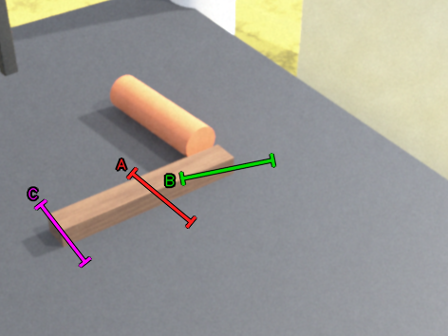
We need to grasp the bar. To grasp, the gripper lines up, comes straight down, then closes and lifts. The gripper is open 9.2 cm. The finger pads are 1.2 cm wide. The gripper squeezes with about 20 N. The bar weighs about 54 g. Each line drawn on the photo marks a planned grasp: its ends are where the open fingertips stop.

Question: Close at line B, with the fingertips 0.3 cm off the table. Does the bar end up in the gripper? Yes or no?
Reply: No
